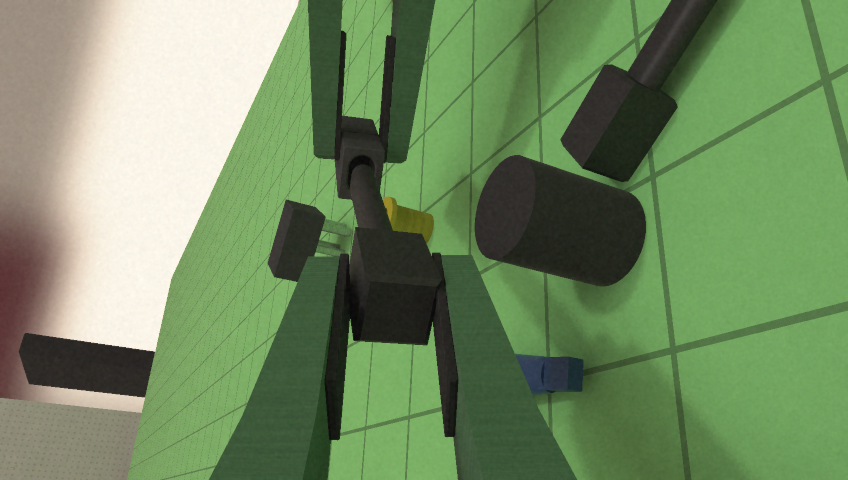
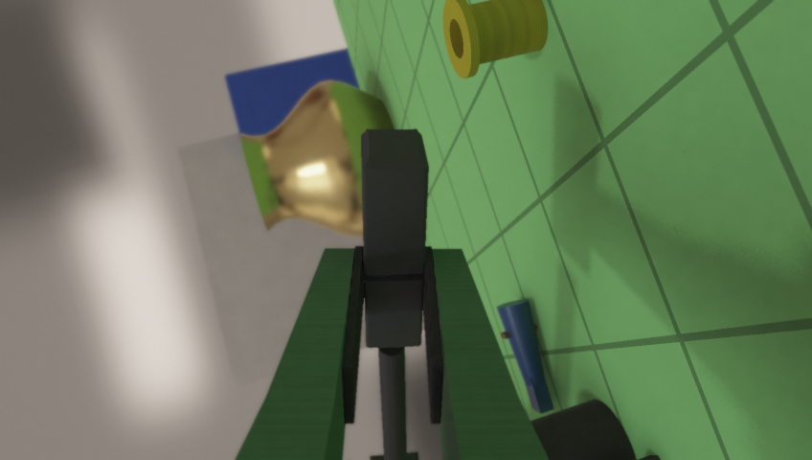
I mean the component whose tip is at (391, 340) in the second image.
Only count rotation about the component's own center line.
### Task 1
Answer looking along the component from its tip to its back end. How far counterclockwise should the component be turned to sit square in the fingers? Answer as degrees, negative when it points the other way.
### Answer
-10
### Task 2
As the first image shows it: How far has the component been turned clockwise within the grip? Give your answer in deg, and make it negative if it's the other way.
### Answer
+10
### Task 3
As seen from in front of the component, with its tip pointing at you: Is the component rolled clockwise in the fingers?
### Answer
No
